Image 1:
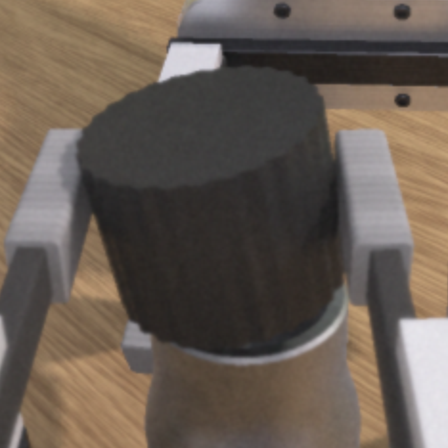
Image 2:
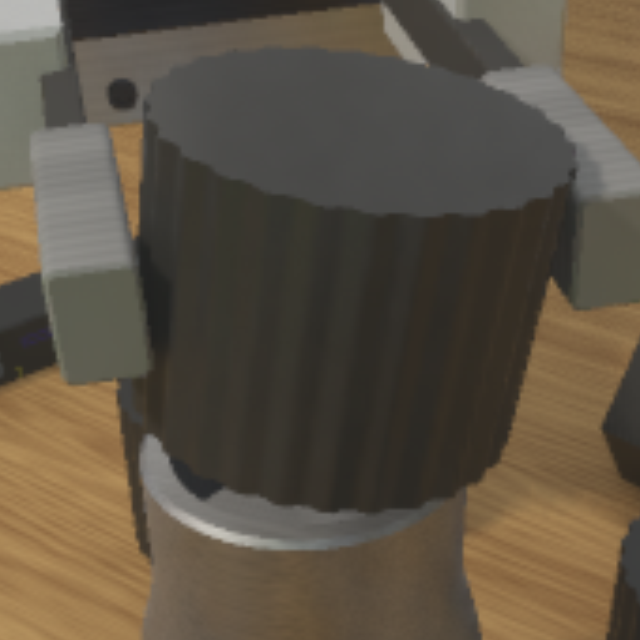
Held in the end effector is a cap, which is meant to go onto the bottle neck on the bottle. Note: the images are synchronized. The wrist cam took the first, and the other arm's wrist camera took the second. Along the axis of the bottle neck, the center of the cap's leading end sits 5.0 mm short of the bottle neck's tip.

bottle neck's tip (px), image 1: (247,293)
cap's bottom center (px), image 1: (233,273)
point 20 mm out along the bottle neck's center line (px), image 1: (243,202)
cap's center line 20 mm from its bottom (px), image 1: (211,179)
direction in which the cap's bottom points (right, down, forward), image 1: [0.18, 0.91, 0.38]
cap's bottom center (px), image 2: (321,401)
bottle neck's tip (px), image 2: (303,442)
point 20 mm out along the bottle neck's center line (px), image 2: (298,281)
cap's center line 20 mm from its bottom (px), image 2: (346,233)
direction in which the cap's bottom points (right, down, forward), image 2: [-0.12, 0.76, 0.64]
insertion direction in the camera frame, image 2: [0.03, 0.75, 0.66]
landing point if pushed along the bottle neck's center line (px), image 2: (322,439)
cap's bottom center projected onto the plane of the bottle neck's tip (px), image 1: (235,294)

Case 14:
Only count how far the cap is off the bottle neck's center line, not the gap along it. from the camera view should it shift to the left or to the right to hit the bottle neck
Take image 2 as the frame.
to the left

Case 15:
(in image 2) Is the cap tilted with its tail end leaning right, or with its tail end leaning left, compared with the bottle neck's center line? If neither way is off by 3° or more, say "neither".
right

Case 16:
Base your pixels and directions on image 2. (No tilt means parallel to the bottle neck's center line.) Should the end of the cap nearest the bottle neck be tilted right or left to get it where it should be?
right
